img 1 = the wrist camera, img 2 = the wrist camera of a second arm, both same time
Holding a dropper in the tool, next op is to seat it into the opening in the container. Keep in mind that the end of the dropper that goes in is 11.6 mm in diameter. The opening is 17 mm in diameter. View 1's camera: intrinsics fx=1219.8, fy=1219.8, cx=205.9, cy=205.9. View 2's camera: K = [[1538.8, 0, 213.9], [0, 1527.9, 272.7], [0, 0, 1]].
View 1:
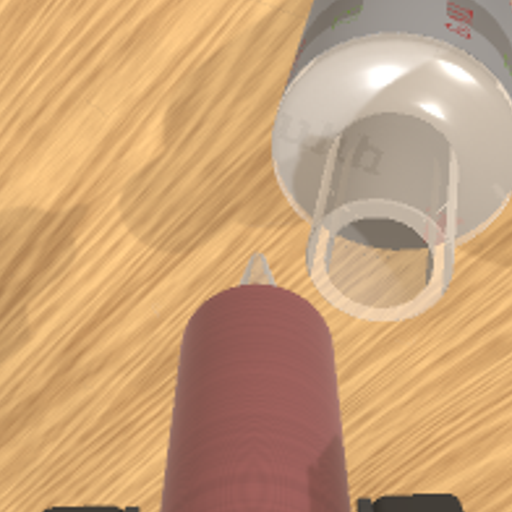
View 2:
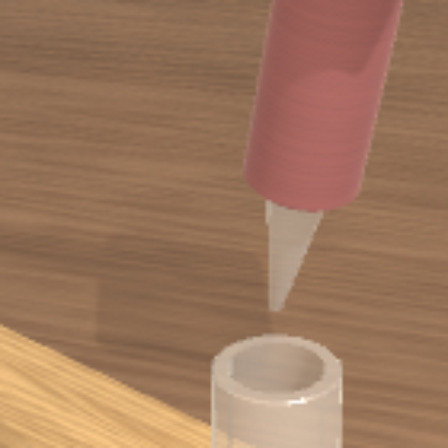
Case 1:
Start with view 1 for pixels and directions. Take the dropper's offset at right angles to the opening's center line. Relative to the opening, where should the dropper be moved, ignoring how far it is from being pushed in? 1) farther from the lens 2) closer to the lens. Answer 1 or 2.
2
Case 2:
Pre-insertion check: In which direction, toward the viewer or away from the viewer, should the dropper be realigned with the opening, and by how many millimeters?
Toward the viewer, 3.1 mm
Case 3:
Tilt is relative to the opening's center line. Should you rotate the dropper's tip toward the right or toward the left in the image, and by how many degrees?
Toward the right, 8°
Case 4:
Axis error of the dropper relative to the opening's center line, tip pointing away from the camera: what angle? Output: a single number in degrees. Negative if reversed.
10
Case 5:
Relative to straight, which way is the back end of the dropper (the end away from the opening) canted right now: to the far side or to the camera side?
Camera side
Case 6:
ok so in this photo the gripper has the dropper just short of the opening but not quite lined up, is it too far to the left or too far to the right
too far to the left
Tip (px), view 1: [257, 258]
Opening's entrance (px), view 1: [378, 263]
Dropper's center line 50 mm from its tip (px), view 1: [256, 435]
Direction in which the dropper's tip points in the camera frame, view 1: [0.04, -0.39, 0.92]
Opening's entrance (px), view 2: [276, 367]
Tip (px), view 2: [274, 307]
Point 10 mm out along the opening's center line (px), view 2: [277, 318]
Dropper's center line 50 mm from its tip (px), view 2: [321, 76]
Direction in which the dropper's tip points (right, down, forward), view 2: [-0.13, 0.79, 0.60]
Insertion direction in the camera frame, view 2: [0.01, 0.88, 0.47]
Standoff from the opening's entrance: 1.4 mm
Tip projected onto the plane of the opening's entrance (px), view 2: [274, 314]
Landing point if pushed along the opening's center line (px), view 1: [259, 254]
